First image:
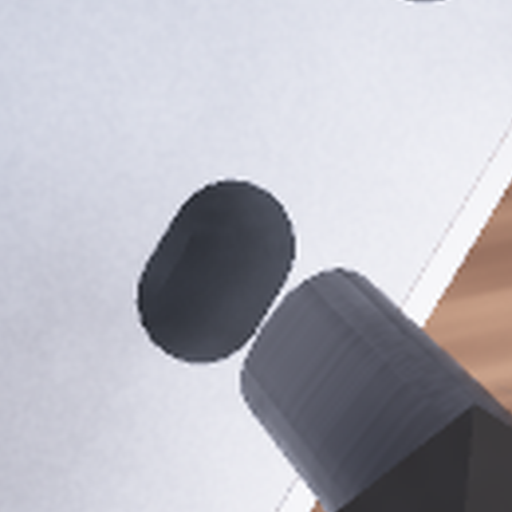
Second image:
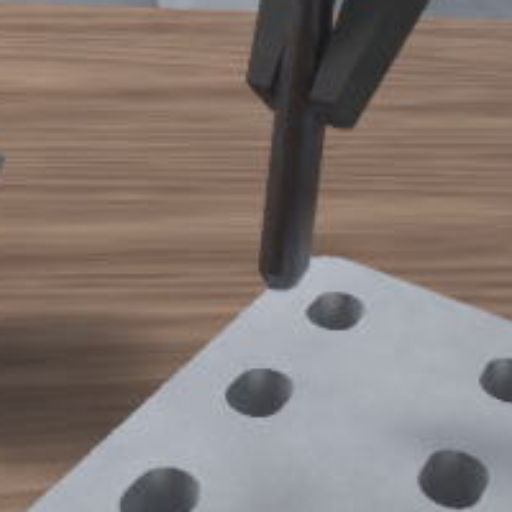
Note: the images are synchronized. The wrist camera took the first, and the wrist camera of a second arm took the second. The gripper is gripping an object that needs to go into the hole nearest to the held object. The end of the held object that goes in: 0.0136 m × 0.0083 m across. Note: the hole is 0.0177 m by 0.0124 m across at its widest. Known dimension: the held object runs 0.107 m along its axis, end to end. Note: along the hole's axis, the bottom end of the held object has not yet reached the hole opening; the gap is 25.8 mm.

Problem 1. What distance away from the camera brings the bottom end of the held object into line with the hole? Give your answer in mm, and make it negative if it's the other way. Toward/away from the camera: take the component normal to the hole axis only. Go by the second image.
-2.2
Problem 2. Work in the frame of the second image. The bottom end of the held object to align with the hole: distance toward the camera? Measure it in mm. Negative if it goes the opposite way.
2.2
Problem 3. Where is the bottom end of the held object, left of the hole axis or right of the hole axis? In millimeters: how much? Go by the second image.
1.1 mm right
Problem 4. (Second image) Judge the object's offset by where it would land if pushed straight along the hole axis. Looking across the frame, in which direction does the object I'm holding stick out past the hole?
To the right.
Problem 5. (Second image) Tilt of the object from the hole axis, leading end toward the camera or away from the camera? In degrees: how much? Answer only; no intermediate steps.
13.6° toward
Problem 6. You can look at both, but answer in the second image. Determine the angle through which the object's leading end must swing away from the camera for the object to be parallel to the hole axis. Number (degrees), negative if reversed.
13.6
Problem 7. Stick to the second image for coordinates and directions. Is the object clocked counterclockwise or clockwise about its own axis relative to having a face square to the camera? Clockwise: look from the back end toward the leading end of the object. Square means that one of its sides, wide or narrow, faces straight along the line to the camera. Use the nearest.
clockwise
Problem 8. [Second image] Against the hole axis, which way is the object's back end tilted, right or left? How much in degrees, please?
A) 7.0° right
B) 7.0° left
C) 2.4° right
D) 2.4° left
D
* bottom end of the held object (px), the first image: x=295, y=329
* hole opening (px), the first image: x=217, y=272
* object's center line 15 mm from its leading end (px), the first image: x=363, y=404
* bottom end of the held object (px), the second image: x=281, y=285
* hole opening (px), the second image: x=260, y=391
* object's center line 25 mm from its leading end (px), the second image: x=295, y=166
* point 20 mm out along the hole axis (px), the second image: x=272, y=313
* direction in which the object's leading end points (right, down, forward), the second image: [-0.10, 0.98, 0.19]
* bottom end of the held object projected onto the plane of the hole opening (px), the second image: x=266, y=386
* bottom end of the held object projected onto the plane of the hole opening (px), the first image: x=202, y=294
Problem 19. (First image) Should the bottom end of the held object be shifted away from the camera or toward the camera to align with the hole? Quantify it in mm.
0.7 mm away
